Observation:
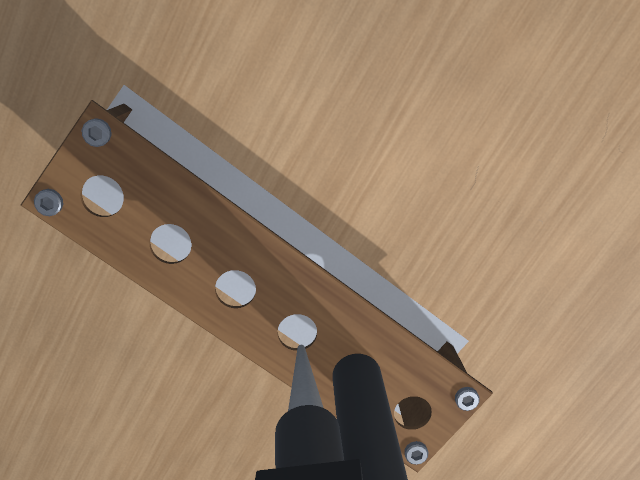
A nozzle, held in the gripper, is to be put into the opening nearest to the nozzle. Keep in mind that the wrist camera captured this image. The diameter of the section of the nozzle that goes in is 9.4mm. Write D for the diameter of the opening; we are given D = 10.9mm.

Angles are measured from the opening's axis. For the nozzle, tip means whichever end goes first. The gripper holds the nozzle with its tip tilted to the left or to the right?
The tip is tilted to the left.
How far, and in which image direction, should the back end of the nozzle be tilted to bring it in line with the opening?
2° to the left
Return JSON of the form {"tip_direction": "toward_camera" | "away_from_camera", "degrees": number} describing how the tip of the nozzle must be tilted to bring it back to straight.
{"tip_direction": "away_from_camera", "degrees": 4}
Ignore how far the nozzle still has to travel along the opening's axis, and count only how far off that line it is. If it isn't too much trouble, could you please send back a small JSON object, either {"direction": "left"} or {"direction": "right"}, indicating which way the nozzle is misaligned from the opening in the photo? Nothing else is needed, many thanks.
{"direction": "right"}
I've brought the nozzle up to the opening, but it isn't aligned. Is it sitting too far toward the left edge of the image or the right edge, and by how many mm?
The right edge, 1 mm
